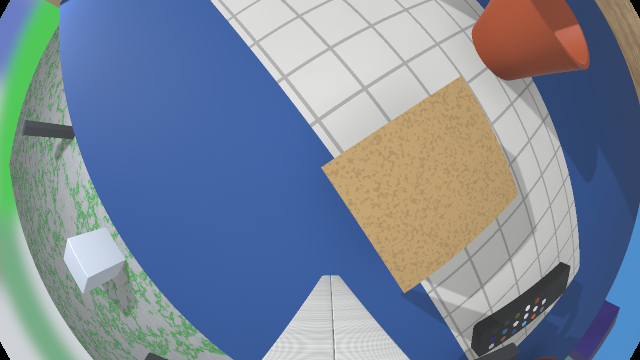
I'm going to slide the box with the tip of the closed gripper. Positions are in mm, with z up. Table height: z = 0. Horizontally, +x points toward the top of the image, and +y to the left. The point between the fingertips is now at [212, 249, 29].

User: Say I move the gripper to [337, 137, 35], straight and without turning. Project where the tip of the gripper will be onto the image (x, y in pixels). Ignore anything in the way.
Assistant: [499, 71]

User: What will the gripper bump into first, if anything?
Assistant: The box
